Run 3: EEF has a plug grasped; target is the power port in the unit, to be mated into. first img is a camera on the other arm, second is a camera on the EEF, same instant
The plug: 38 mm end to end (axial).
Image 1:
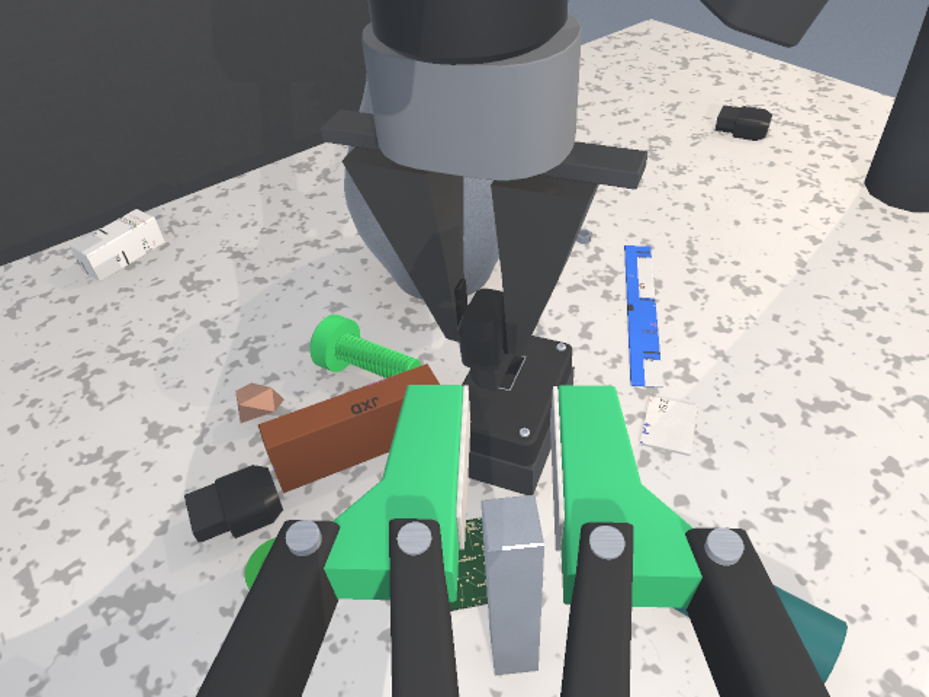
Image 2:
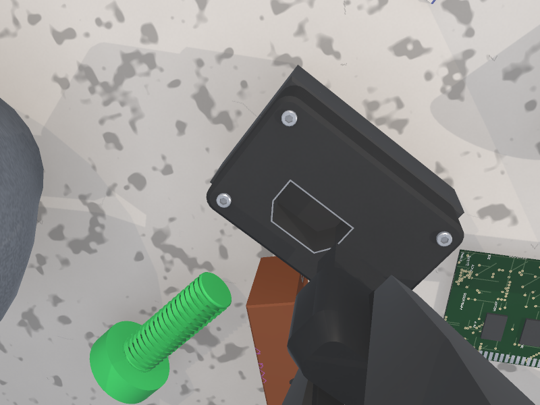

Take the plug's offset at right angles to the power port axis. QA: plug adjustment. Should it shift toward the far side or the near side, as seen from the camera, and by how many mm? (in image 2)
Near side, 9.4 mm

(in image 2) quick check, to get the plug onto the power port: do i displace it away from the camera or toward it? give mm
toward the camera, 9.4 mm

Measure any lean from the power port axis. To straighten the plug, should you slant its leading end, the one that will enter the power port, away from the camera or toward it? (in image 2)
away

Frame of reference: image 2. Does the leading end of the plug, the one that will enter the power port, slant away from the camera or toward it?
toward

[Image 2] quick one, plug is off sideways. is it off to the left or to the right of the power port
to the right
